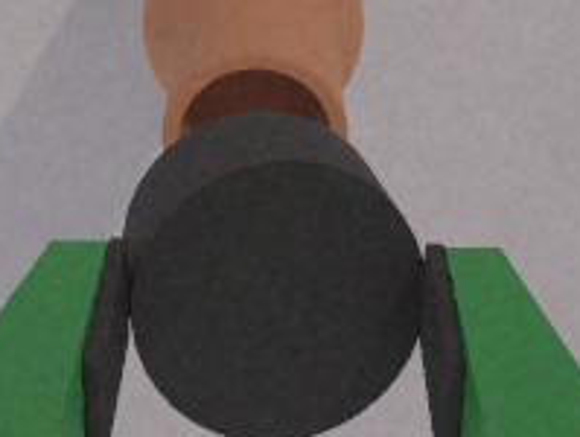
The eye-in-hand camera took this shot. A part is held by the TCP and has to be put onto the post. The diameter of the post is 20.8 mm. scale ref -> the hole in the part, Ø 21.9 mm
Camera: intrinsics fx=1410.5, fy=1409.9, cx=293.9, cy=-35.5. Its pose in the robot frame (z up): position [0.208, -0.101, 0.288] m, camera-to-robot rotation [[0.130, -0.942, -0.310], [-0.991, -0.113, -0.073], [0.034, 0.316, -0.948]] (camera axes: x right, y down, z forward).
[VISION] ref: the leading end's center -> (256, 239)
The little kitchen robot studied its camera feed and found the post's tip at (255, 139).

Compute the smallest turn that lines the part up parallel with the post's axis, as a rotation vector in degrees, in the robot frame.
[-7, -9, 0]
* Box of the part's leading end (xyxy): [122, 110, 386, 363]
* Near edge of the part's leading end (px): (251, 110)

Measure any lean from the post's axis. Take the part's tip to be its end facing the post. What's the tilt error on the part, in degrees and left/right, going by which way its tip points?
8° left

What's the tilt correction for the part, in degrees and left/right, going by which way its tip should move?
8° right

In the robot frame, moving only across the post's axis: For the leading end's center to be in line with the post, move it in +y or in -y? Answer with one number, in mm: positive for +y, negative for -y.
0.3
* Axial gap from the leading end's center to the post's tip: 17.7 mm

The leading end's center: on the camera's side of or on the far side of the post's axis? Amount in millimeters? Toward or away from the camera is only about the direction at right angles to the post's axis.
Far side, 2.5 mm

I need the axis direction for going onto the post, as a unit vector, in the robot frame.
[0.00, 0.00, -1.00]
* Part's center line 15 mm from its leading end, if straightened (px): (257, 322)

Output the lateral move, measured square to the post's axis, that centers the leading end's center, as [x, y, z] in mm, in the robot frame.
[2.5, 0.3, 0.0]
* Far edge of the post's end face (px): (256, 219)

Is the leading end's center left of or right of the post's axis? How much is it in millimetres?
Left, 0.1 mm
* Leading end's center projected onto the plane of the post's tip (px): (255, 160)

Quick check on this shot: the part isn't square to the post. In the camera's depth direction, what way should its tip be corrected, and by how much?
Toward the camera, 8°

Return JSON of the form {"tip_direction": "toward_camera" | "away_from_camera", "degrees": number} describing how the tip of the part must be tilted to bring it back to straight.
{"tip_direction": "toward_camera", "degrees": 8}
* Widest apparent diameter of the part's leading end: 269 px
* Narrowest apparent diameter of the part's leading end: 248 px
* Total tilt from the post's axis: 11 degrees
